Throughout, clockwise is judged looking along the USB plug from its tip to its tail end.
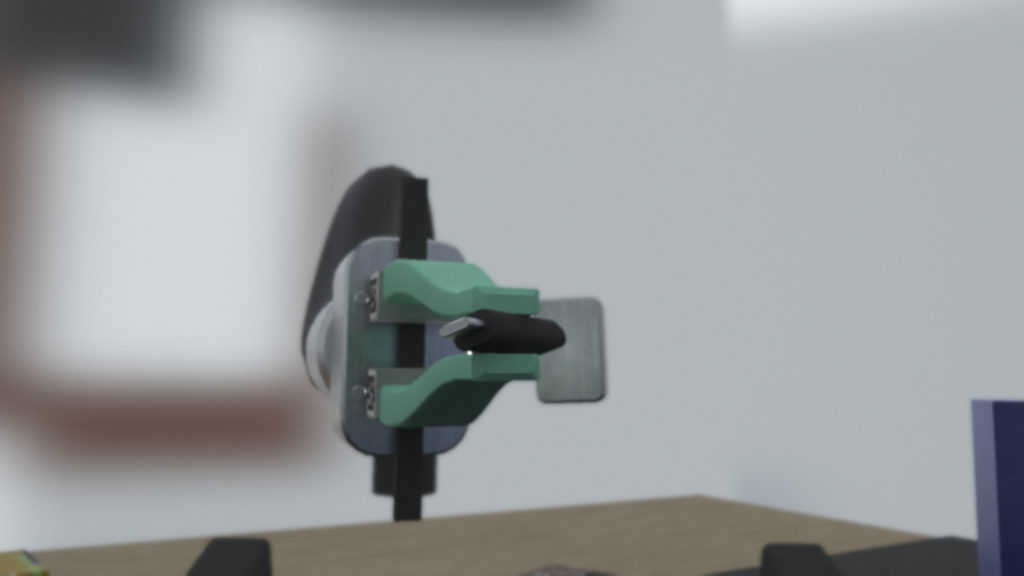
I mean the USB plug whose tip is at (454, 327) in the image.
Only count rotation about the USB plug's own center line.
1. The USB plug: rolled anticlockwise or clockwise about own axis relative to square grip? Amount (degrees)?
anticlockwise, 19°
